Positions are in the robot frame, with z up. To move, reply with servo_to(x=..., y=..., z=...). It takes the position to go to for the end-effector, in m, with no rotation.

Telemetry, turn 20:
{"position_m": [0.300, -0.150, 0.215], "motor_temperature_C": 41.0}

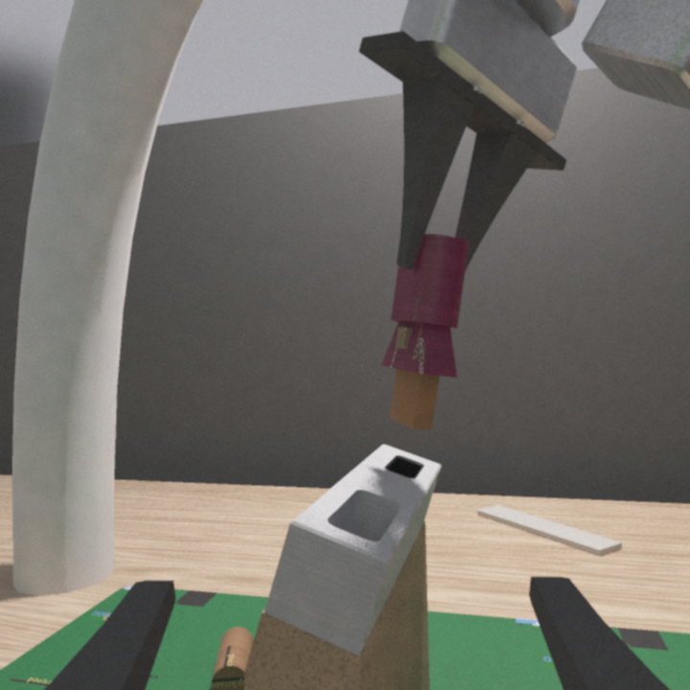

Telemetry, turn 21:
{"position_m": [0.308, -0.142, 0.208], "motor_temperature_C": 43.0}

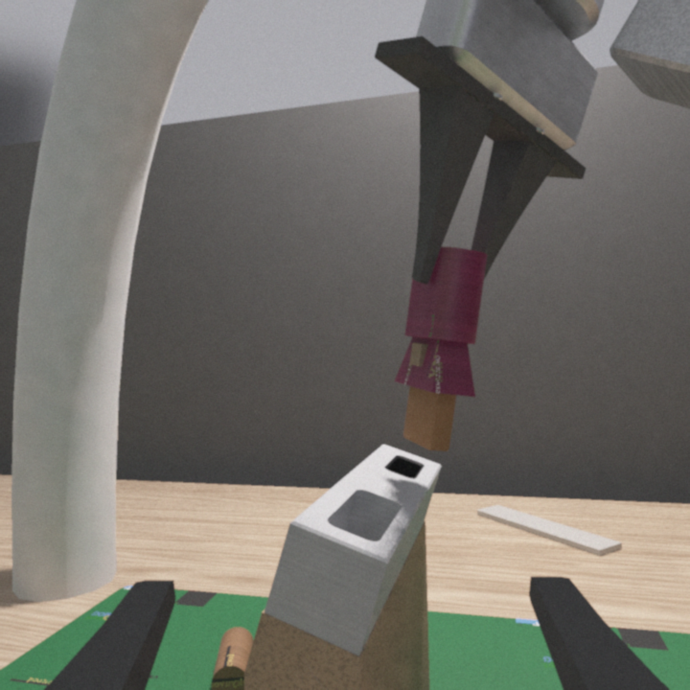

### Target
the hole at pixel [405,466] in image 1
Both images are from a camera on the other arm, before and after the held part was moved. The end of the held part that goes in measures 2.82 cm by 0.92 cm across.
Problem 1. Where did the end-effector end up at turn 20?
[0.300, -0.150, 0.215]
